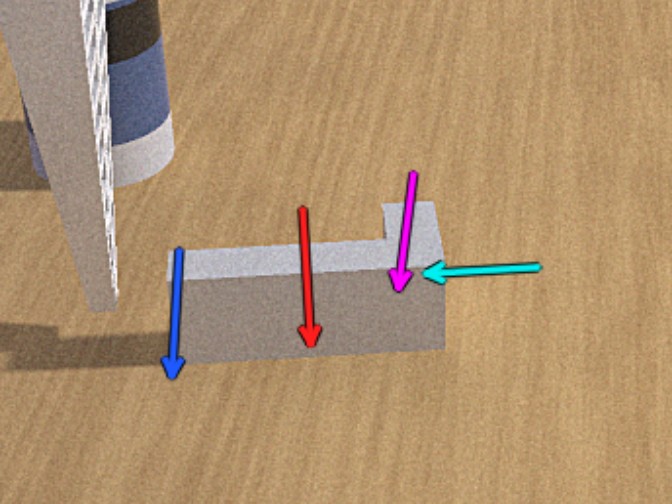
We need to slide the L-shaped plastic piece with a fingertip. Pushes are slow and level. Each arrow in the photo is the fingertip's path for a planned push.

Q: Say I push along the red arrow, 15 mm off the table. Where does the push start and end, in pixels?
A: From (302, 209) to (310, 343)

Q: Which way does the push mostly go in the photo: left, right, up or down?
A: down

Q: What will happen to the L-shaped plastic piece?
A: It slides, and turns counterclockwise by about 30° (seen from above).
